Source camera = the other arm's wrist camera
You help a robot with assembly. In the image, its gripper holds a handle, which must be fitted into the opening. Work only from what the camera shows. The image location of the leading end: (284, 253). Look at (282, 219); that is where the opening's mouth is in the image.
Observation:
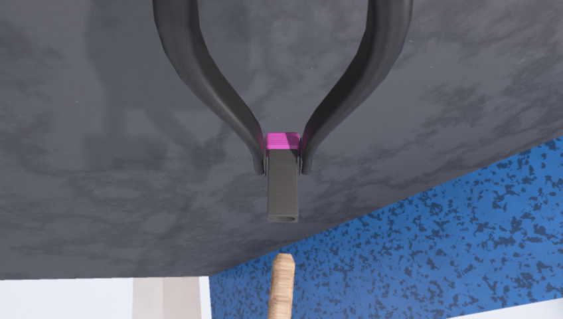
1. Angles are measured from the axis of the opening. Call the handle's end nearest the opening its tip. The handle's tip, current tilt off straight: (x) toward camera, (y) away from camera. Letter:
x
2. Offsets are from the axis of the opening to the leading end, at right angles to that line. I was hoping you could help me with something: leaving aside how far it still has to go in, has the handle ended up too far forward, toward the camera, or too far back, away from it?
back
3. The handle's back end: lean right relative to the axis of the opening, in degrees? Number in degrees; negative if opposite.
-5
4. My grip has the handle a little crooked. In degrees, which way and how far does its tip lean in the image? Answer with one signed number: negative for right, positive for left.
-5°
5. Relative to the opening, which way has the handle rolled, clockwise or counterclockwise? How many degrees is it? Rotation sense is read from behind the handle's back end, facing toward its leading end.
Clockwise, 14°
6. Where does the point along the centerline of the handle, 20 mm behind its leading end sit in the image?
(280, 298)
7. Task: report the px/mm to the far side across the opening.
0.6
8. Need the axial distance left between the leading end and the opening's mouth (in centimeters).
1.58 cm
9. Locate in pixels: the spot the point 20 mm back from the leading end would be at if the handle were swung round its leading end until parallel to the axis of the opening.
(284, 298)
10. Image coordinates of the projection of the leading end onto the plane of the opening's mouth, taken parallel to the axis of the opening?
(284, 221)
